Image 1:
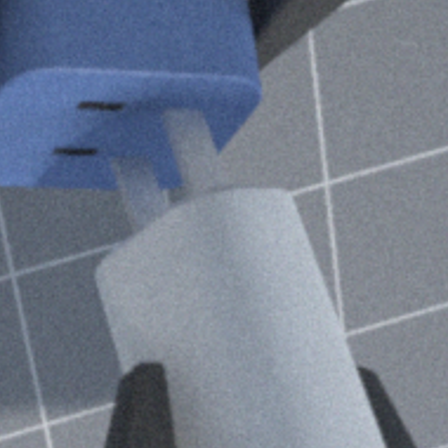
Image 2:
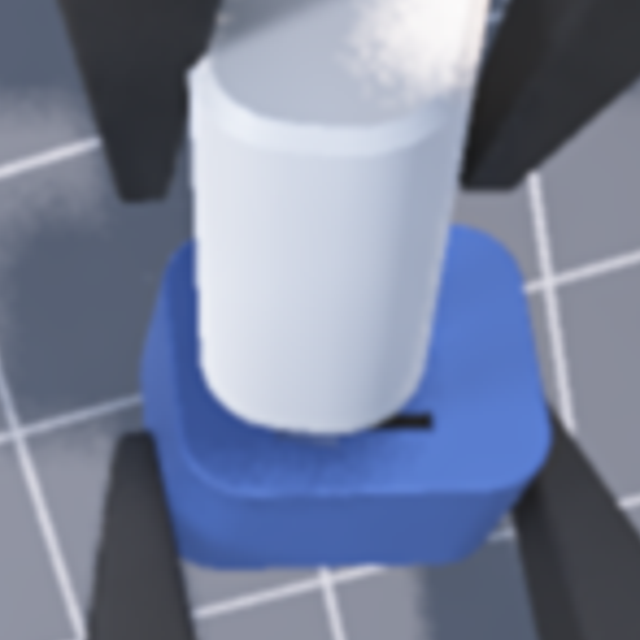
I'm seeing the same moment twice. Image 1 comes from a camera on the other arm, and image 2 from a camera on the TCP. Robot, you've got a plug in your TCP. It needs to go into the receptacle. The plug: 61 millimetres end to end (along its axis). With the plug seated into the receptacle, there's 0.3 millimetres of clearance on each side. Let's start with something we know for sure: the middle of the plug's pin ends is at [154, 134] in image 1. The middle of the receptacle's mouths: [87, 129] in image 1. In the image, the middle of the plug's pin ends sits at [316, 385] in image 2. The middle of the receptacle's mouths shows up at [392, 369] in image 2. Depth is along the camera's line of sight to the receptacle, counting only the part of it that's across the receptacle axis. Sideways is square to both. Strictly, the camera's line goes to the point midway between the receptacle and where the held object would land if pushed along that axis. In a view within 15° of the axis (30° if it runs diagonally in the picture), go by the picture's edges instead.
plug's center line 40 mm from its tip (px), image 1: [237, 387]
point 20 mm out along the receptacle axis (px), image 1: [99, 249]
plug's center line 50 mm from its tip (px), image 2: [338, 76]
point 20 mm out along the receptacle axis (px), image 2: [446, 262]
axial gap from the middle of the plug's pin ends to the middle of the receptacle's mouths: 2 mm
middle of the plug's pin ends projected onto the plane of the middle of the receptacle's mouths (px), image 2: [311, 396]
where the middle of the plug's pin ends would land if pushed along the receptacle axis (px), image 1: [152, 121]
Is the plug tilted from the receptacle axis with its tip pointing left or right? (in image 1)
left
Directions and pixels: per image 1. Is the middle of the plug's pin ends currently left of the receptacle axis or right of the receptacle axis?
right
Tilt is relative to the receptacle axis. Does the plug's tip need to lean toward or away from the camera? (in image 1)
It needs to lean away from the camera.
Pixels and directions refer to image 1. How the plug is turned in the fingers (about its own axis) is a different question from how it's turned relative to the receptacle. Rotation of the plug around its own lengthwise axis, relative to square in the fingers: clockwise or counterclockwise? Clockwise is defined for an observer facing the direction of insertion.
clockwise
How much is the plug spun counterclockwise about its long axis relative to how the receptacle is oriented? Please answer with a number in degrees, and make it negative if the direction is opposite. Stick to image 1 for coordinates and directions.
-15
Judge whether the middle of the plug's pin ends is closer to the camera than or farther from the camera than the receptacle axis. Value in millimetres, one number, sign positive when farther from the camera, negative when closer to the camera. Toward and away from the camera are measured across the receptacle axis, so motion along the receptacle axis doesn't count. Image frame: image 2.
-7
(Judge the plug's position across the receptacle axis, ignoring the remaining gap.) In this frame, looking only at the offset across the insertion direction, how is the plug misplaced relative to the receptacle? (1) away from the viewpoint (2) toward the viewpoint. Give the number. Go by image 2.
2
